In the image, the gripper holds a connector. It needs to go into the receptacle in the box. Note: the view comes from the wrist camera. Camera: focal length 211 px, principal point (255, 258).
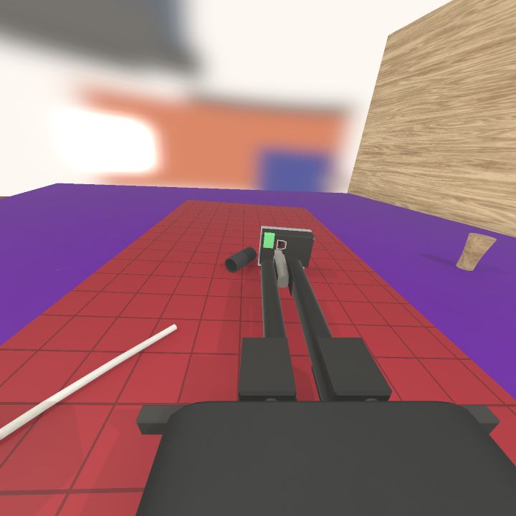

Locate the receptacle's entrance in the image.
(281, 244)
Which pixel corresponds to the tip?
(278, 253)
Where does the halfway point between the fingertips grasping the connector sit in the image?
(280, 268)
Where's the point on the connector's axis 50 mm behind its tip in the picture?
(282, 281)
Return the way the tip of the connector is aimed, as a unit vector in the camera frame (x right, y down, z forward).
[0.02, -0.48, 0.87]
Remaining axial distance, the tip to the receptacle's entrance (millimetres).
Hard to tell at this size: roughly 0 to 23 mm. A closer look would settle it.
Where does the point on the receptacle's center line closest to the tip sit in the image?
(282, 249)
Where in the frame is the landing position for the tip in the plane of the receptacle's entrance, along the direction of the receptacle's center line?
(277, 248)
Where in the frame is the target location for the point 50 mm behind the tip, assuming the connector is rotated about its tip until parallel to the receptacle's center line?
(284, 279)
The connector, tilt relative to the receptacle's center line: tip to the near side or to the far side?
Near side
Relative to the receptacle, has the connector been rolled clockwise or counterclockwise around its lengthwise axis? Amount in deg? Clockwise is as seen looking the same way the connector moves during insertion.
Unclear from this view: somewhere between 6° clockwise and 28° counterclockwise. I'd look again from closer, or from another side.
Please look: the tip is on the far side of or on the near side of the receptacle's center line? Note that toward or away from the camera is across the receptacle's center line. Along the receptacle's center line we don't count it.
Far side
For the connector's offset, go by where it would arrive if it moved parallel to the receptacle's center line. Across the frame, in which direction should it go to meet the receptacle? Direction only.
right
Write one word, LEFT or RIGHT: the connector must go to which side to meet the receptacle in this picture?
RIGHT
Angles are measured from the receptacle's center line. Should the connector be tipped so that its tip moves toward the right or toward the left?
Its tip should move toward the left.
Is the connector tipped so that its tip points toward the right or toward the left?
Its tip points toward the right.
